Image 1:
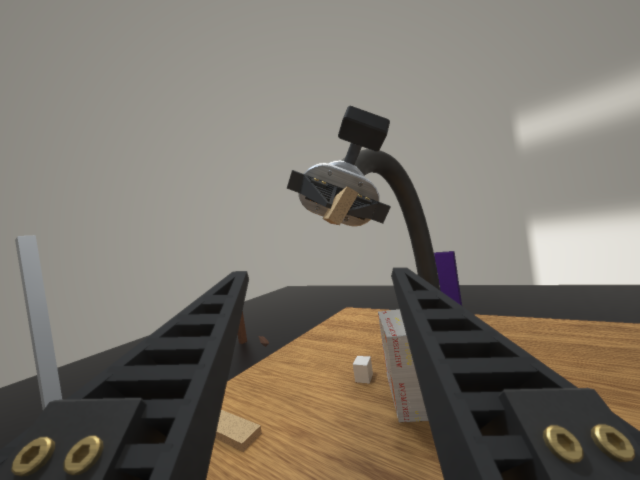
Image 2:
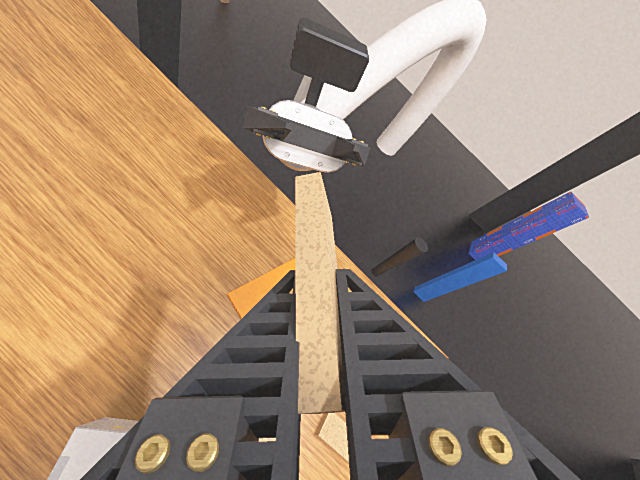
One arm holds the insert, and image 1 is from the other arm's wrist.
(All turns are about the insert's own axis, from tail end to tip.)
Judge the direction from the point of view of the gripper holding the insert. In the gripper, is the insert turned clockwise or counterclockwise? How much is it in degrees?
Counterclockwise, 10.6 degrees
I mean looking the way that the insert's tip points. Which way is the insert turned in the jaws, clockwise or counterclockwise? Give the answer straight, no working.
Counterclockwise
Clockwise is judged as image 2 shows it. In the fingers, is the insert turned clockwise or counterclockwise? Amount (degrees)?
Counterclockwise, 10.6 degrees
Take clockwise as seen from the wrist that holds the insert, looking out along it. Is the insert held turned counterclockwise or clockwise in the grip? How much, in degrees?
Counterclockwise, 10.6 degrees
